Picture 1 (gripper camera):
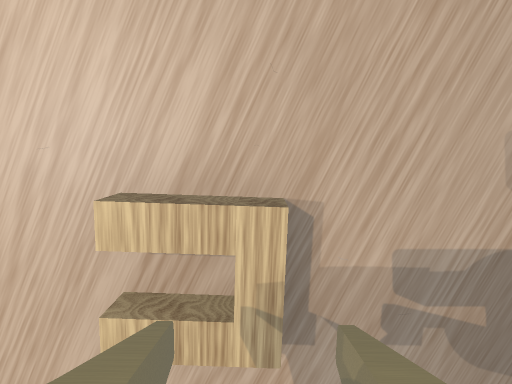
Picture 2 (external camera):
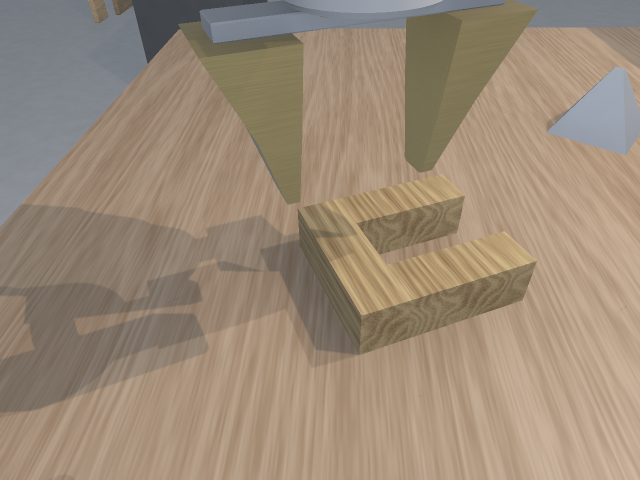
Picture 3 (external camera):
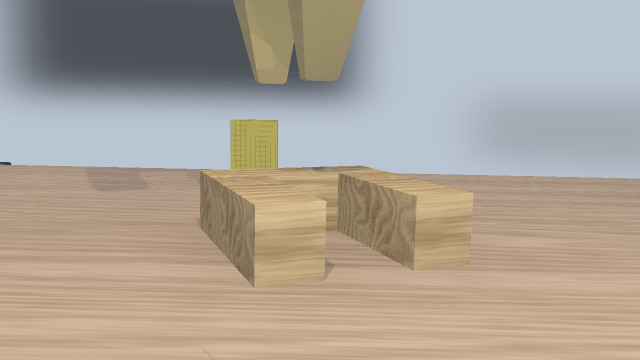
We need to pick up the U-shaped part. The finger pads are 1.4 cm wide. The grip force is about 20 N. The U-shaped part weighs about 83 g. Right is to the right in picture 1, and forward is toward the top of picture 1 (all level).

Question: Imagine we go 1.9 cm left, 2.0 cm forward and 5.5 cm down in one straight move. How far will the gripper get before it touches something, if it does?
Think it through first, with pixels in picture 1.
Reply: Path of the gripper's tip: [255, 340] to [220, 236]
Height above the table: 6.7 cm to 1.2 cm
After 4.6 cm, a finger hits the U-shaped part at [167, 252].
Answer: About 4.6 cm
